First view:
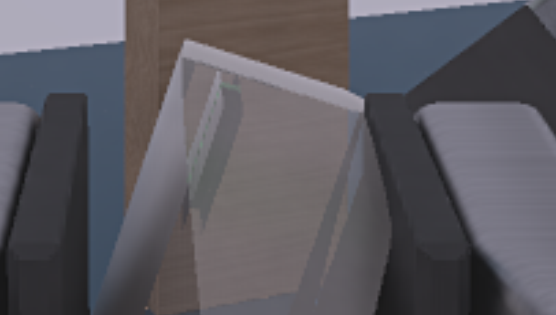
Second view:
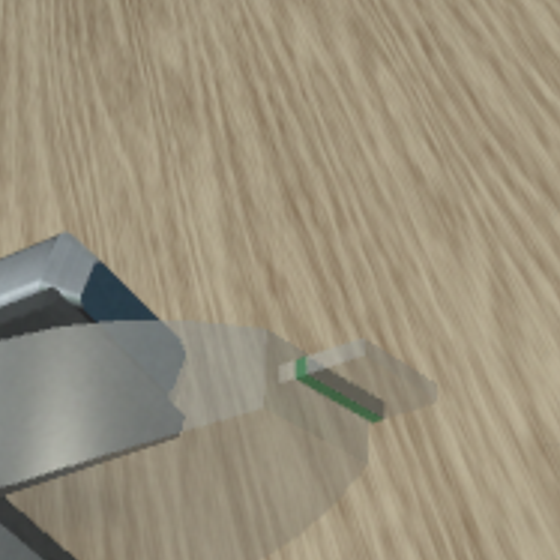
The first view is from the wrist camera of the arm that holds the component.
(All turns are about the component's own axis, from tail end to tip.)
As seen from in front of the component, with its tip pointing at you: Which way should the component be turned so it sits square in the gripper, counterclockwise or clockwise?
clockwise

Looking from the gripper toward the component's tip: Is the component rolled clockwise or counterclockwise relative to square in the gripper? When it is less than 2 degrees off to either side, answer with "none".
clockwise

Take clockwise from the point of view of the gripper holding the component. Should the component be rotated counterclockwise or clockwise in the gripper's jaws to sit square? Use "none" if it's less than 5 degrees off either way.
counterclockwise
